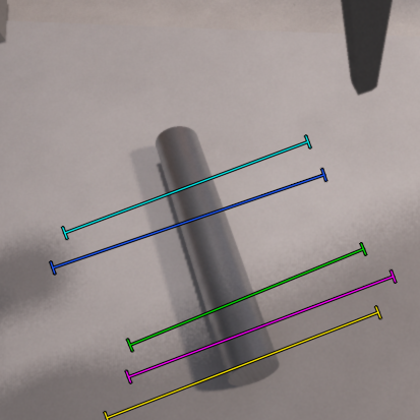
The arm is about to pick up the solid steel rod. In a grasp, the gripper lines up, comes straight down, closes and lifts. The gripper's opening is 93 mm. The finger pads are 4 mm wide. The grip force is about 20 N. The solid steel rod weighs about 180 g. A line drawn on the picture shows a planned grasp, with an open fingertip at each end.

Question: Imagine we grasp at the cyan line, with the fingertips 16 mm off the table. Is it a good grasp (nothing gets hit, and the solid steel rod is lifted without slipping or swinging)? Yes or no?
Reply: No
